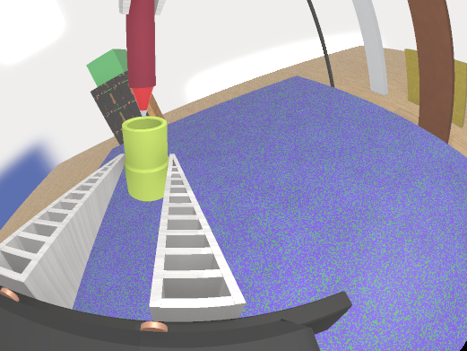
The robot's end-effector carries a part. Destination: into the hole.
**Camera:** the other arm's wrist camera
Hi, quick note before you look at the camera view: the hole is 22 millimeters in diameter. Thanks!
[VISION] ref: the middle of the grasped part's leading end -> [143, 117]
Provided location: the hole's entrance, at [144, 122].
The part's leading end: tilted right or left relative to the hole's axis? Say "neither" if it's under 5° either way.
neither

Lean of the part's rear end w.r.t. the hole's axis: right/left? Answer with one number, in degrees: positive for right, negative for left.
0

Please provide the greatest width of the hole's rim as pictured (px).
35 px

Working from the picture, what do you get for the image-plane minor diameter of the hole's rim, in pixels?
11 px

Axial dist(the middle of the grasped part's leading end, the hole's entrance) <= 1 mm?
no

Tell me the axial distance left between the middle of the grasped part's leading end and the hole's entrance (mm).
4 mm

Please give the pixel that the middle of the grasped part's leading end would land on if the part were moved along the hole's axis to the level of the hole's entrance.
[144, 122]

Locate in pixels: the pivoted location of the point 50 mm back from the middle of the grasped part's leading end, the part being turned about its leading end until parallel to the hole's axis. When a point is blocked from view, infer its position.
[140, 35]

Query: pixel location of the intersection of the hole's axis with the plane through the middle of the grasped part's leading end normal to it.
[143, 117]
